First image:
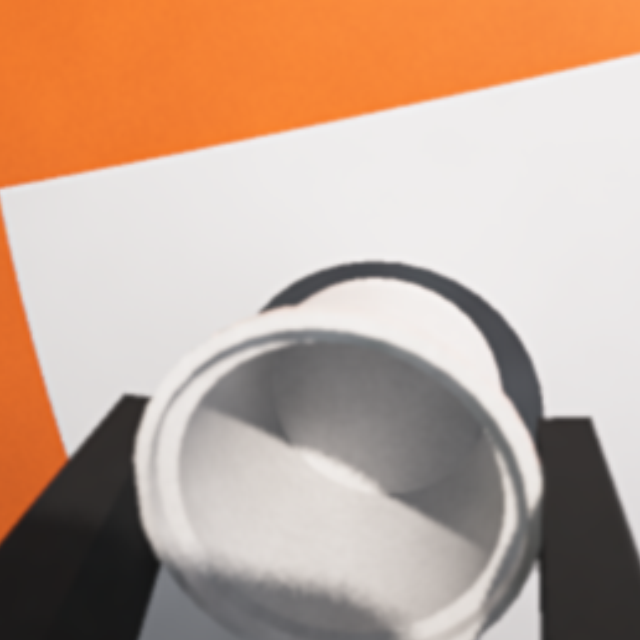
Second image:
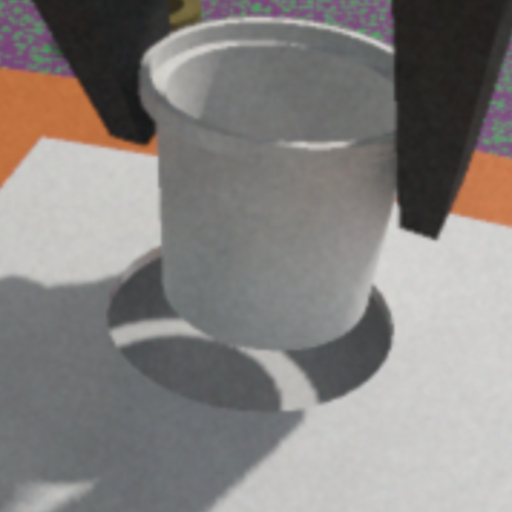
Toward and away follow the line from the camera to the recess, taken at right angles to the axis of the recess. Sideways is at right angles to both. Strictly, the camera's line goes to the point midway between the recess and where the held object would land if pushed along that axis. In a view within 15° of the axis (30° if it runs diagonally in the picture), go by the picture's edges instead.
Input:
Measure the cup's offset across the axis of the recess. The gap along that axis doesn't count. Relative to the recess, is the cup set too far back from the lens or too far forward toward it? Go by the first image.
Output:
Too far forward toward the lens, 2.8 mm.

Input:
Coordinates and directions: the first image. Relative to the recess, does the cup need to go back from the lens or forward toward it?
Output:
Back from the lens, 2.8 mm.

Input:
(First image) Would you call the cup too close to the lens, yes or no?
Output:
Yes
